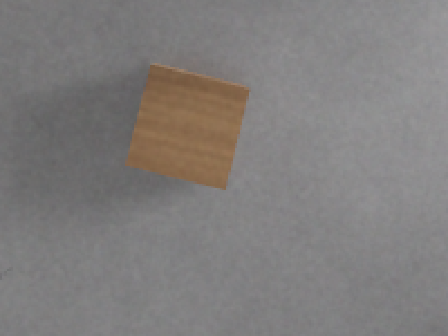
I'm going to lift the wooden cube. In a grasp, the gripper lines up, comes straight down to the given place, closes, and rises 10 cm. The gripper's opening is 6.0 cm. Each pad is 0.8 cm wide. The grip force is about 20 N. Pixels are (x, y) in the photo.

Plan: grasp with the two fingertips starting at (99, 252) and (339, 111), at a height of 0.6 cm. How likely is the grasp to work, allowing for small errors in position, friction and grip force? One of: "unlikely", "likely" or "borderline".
unlikely
